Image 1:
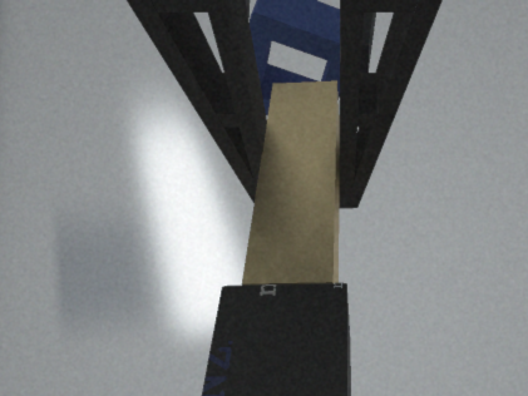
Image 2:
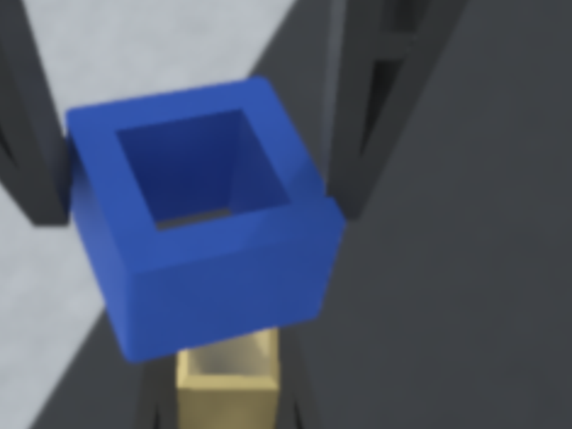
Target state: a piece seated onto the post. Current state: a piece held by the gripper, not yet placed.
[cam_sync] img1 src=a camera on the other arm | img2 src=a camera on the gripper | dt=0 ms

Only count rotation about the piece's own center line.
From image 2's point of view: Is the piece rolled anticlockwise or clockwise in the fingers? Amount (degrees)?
anticlockwise, 20.5°

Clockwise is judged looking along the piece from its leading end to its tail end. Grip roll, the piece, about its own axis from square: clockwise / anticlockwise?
clockwise

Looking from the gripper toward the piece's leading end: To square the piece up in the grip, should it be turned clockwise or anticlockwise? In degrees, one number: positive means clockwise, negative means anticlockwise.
+20.5

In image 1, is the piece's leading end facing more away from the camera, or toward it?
toward

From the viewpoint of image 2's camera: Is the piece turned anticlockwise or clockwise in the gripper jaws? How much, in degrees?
anticlockwise, 20.5°
